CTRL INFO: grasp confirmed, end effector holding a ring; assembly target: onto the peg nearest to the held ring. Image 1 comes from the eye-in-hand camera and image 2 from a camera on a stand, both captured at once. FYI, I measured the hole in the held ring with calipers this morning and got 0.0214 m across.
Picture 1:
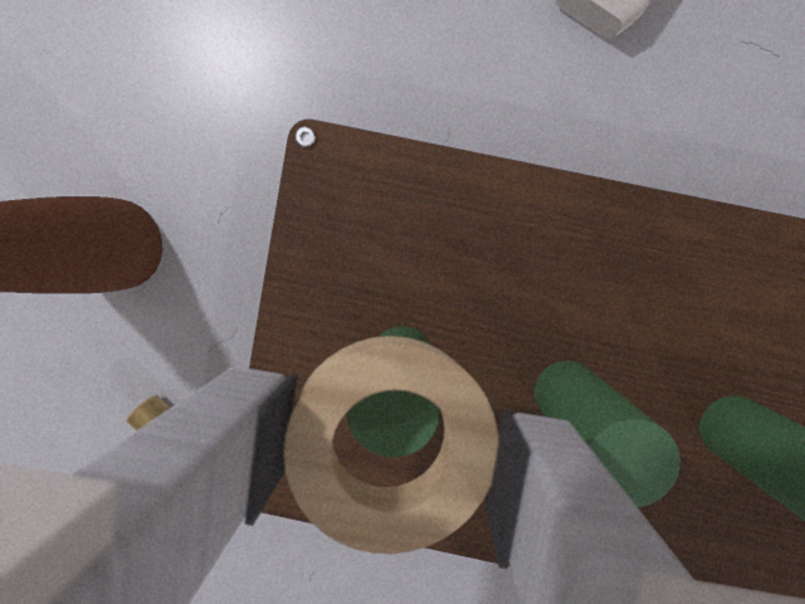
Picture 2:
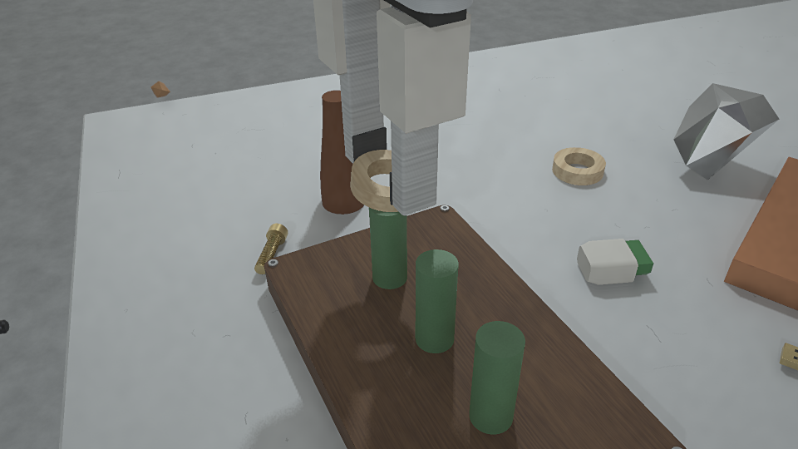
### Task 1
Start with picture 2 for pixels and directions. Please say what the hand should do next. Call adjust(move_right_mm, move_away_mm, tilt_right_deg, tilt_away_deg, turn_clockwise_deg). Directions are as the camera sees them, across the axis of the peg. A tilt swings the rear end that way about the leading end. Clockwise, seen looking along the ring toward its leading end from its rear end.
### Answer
adjust(0.0, 0.0, -7, 6, 0)
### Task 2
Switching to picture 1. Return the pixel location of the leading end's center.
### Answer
(388, 432)
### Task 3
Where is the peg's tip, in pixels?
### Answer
(392, 413)
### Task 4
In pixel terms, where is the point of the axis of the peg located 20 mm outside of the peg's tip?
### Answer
(385, 453)
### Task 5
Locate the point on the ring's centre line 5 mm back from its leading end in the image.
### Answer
(391, 441)
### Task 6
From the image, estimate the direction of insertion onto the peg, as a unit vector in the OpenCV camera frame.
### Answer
[0.04, -0.13, 0.99]
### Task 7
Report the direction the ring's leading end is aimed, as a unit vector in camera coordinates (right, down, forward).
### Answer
[-0.11, -0.08, 0.99]
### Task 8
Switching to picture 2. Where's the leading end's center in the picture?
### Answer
(387, 187)
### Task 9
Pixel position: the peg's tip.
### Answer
(387, 204)
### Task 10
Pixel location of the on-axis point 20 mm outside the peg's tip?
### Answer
(386, 171)
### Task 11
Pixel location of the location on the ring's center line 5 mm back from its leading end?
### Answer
(388, 179)
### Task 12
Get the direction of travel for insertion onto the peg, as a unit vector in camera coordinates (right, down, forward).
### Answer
[0.02, 0.79, 0.62]
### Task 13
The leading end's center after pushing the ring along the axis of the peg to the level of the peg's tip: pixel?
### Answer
(387, 204)
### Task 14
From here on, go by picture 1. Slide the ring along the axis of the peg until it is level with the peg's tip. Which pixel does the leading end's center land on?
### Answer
(392, 413)
